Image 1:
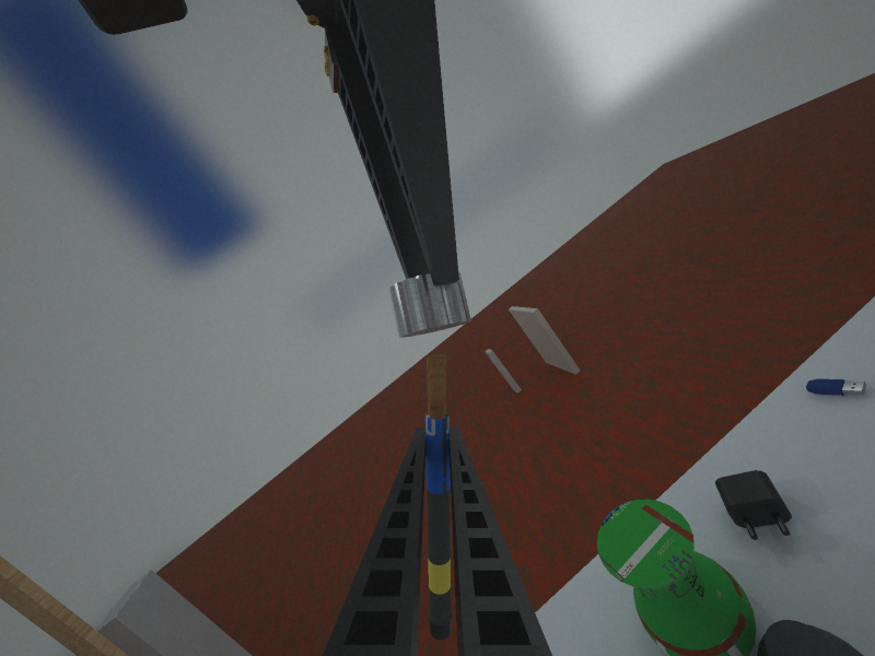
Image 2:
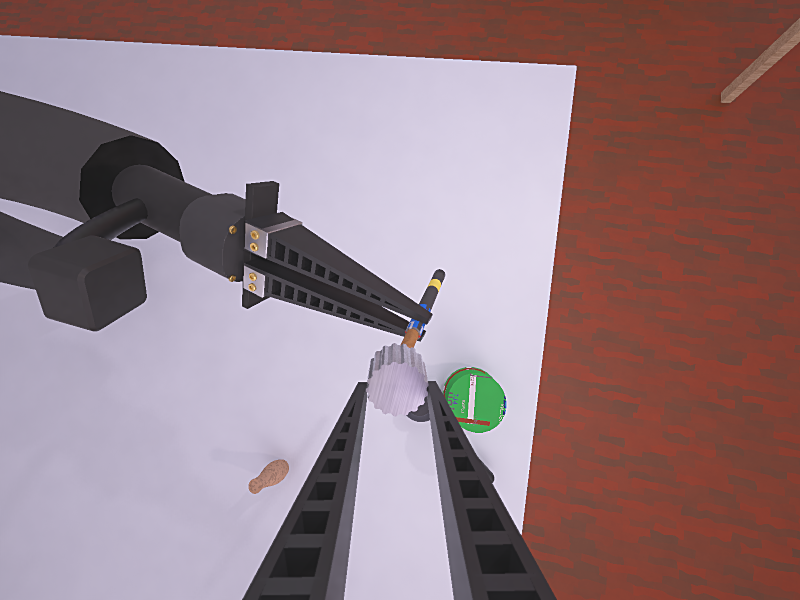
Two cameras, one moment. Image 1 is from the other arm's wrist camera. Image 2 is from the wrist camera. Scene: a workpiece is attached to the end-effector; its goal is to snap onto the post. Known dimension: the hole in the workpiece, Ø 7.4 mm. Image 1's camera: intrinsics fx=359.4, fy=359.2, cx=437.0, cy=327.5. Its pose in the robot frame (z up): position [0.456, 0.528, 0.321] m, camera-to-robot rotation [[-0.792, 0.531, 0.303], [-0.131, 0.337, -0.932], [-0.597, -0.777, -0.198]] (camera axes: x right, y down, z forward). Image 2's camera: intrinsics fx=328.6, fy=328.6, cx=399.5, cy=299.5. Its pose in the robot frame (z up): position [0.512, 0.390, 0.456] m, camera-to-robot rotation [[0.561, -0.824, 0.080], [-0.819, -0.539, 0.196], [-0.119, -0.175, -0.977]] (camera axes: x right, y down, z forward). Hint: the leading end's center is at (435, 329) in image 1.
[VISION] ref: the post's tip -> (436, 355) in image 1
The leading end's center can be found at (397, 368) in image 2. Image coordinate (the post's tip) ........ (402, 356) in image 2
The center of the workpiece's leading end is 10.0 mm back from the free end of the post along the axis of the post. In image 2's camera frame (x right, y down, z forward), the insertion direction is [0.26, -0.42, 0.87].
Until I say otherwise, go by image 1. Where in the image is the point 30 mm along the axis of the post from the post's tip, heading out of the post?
(434, 274)
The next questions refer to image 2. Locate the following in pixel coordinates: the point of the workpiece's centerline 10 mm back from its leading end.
(397, 379)
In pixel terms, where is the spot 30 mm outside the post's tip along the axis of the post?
(384, 396)
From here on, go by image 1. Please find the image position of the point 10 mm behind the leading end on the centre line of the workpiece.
(429, 303)
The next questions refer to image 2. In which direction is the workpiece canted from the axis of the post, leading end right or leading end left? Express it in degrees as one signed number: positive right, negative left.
-12
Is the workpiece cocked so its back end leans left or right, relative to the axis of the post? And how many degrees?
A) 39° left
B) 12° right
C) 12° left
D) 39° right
B
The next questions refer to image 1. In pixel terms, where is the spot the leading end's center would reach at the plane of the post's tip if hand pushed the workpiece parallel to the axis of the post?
(435, 355)
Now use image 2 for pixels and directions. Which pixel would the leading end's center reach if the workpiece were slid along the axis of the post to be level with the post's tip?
(402, 356)
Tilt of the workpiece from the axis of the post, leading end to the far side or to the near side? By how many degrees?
Far side, 13°
